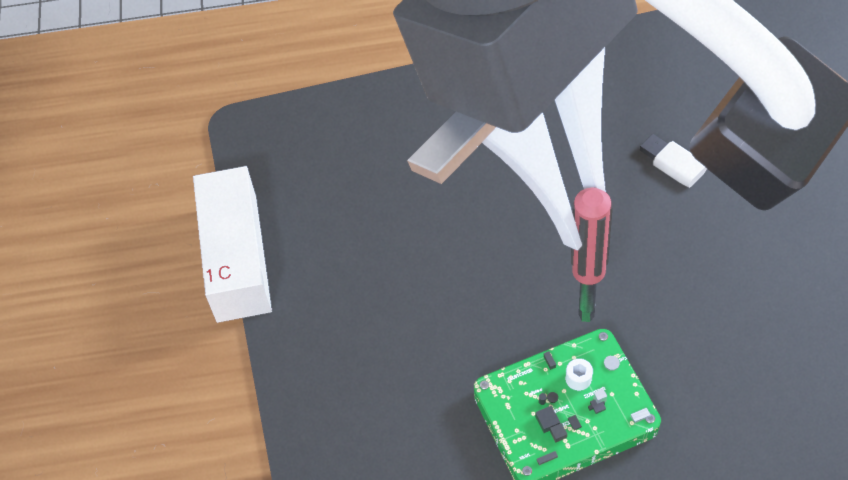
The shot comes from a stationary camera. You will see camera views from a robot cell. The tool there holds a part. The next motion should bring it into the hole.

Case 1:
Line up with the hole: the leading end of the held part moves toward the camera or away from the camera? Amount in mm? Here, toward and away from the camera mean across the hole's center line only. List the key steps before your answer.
Lower end at (586, 316), hole at (579, 370)
Gap along the axis ≈ 58.0 mm
Pushed straight in, it lands at (579, 372)
Its miss has a component of 1.9 px toward the camera
Scale that way ≈ 1.8 px/mm
Offset = 1.9 / 1.8 = 1.1 mm
Answer: away, 1.1 mm
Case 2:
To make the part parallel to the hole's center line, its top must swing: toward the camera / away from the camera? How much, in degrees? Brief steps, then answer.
If it were straight, the part would be seen about 29° from end-on
It's seen about 28° from end-on
Its top leans 29 - 28 = 1° toward the camera, so its lower end points away from the camera
Answer: away, 1°
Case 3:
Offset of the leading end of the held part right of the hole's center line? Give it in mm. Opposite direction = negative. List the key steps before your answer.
Lower end at (586, 316), hole at (579, 370)
Gap along the axis ≈ 58.0 mm
Pushed straight in, it lands at (579, 372)
Its miss has a component of 0.3 px left
Scale that way ≈ 2.02 px/mm
Offset = 0.3 / 2.02 = 0.1 mm
Answer: -0.1
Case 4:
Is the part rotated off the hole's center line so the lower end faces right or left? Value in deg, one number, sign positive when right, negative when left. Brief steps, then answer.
Lower end at (586, 316)
50 mm back along its center line: (589, 260)
If it were straight, that would be at (593, 259)
The difference has a component of 4.2 px left
At about 2.39 px/mm, that's 4.2 / 2.39 = 1.8 mm
Its top leans asin(1.8 / 50) = 2° that way, so its lower end points right
Answer: 2
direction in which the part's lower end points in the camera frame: [0.09, 0.52, 0.85]
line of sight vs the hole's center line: 26°
